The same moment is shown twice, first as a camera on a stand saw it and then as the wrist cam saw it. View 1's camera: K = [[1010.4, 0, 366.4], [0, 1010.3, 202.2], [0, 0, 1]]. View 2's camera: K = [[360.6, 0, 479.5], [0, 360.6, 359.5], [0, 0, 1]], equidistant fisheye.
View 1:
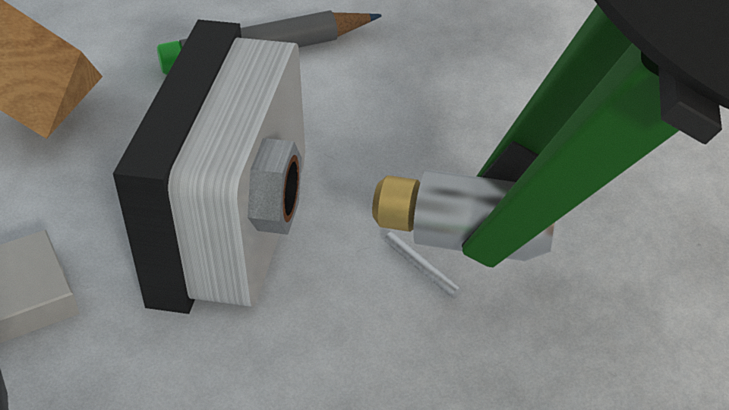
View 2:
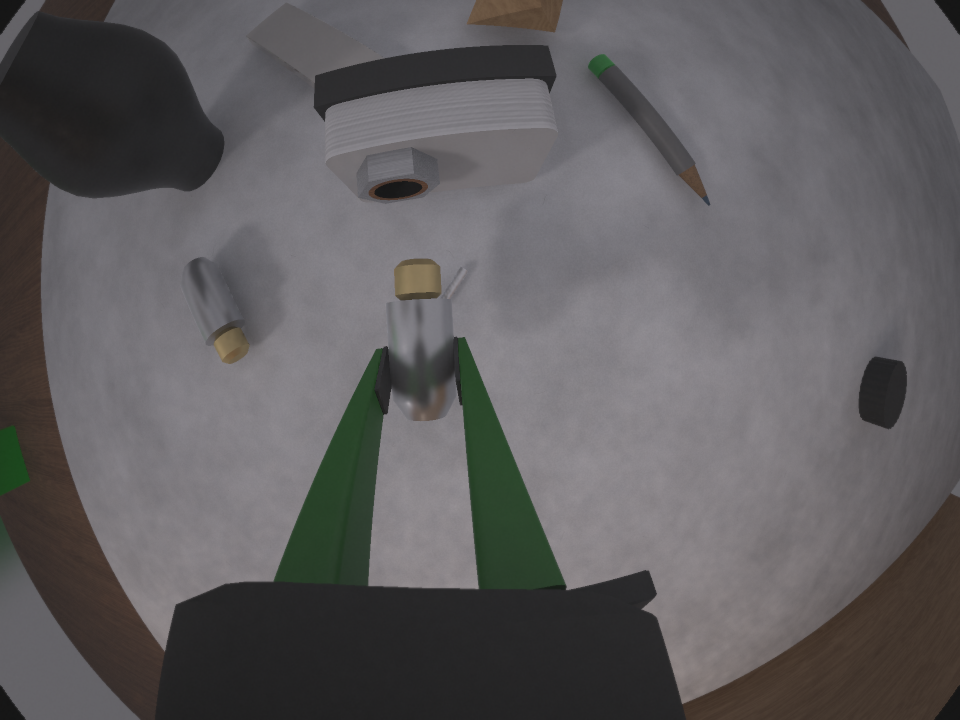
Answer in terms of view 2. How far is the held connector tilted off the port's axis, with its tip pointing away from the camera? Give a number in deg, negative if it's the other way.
1
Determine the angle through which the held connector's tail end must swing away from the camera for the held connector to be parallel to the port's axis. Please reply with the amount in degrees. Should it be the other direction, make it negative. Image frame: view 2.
1
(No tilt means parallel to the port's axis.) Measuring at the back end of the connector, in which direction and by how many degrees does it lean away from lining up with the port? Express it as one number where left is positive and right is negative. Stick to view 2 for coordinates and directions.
+5°
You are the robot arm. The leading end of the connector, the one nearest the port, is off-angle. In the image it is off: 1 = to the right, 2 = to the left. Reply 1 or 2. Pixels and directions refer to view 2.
1
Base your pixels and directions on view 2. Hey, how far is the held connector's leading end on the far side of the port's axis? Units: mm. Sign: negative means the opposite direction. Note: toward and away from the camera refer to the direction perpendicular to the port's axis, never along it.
3
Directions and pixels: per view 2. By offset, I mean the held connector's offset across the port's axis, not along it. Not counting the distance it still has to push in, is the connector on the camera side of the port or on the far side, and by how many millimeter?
On the far side, 3 mm.
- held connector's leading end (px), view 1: (376, 200)
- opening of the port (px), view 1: (291, 188)
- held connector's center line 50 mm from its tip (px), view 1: (541, 224)
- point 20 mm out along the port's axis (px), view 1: (355, 196)
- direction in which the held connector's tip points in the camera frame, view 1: [-0.97, -0.15, 0.21]
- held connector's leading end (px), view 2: (416, 261)
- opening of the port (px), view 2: (398, 190)
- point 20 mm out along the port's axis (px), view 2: (403, 244)
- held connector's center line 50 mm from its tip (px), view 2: (425, 404)
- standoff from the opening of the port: 26 mm
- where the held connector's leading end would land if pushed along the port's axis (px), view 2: (409, 191)
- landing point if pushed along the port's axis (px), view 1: (294, 190)
